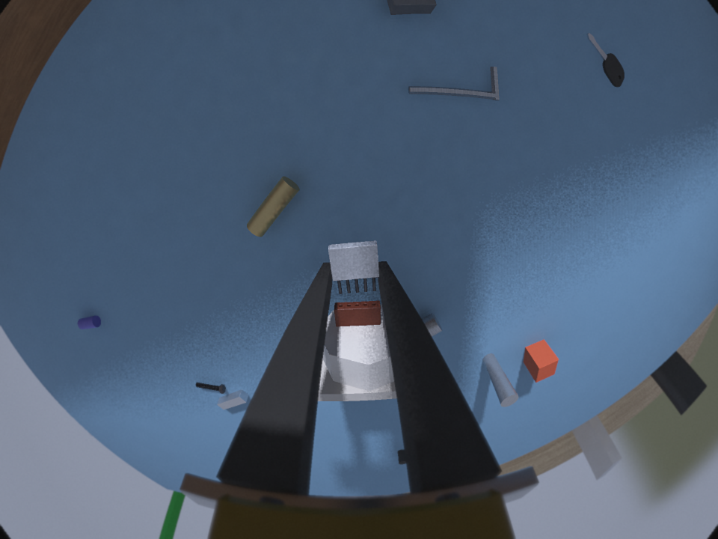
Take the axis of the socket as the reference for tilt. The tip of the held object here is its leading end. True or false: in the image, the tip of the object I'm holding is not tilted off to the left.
True

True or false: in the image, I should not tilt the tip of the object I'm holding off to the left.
False

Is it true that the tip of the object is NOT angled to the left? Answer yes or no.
yes
